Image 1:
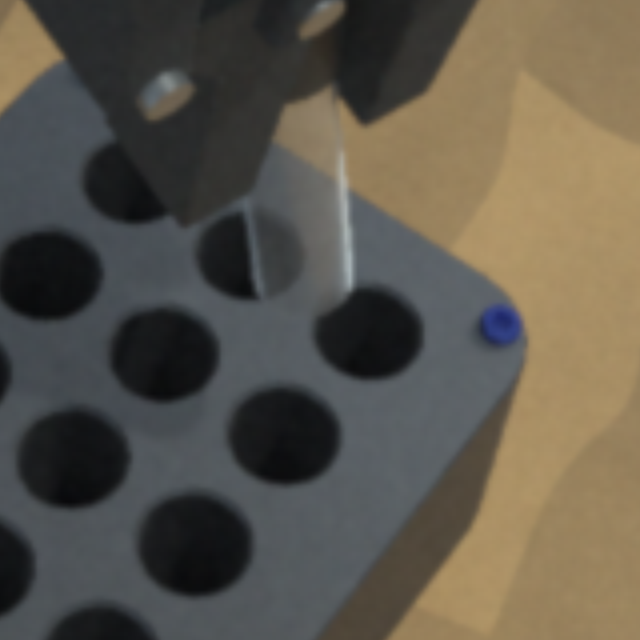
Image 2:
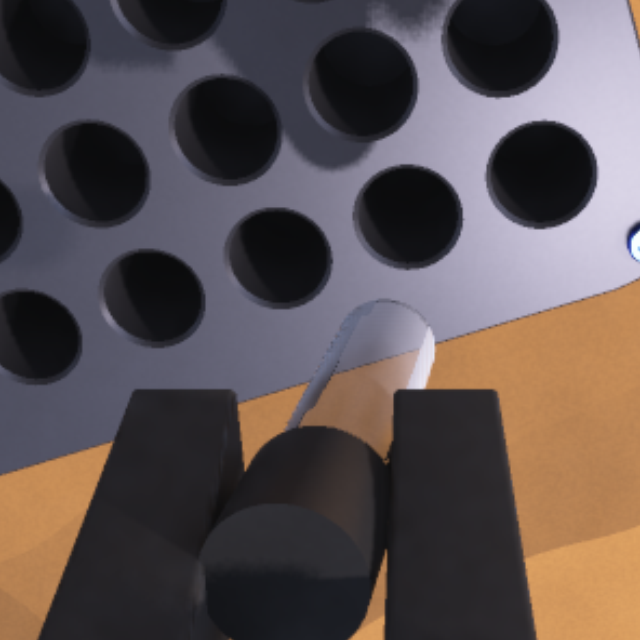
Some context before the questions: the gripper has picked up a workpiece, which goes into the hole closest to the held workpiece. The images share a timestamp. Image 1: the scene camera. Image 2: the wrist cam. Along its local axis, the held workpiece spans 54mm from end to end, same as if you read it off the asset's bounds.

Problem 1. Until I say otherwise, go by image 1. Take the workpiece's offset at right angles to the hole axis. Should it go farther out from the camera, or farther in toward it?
Farther out from the camera, 2 mm.
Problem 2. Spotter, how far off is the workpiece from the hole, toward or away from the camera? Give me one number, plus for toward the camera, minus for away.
+2 mm
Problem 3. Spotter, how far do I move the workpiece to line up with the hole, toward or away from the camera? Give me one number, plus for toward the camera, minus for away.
-2 mm
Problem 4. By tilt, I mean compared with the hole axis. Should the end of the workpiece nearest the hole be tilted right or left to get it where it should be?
left
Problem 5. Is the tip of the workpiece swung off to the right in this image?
Yes.
